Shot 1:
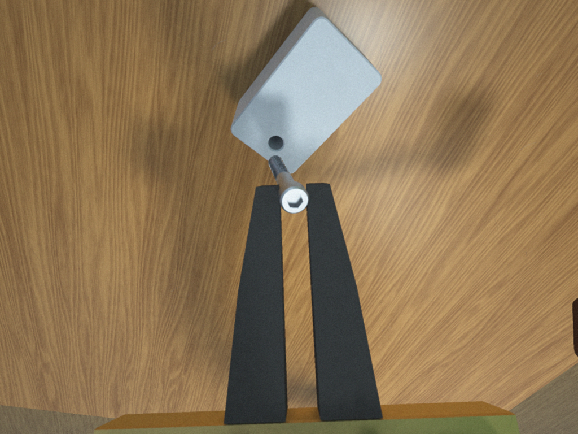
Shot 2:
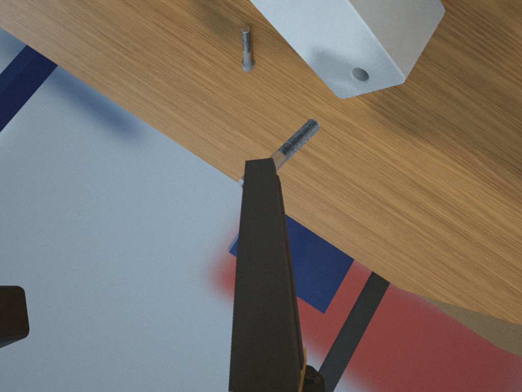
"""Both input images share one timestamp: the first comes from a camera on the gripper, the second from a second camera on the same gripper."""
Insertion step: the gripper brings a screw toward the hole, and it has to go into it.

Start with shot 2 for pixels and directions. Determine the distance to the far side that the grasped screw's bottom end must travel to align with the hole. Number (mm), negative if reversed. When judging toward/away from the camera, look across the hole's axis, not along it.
-1
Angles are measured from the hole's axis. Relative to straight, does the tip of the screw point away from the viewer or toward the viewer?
away
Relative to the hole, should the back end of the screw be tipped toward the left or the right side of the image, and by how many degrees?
Toward the right side, 12 degrees
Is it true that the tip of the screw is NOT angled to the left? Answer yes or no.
yes
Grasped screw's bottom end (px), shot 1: x=275, y=161
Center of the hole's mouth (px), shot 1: x=275, y=143
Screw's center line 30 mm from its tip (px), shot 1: x=289, y=189
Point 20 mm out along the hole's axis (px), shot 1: x=275, y=162
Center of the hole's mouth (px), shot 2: x=359, y=75
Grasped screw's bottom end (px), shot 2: x=314, y=124
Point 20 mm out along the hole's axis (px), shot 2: x=336, y=113
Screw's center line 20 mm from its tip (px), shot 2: x=281, y=155
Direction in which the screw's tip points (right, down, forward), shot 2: [0.68, -0.67, 0.30]
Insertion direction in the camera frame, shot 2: [0.53, -0.83, 0.18]
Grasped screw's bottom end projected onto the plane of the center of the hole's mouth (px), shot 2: x=349, y=70
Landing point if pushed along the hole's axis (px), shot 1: x=276, y=133
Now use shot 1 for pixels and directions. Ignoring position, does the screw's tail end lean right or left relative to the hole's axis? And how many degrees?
Right, 10 degrees
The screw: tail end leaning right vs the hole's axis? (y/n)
Yes
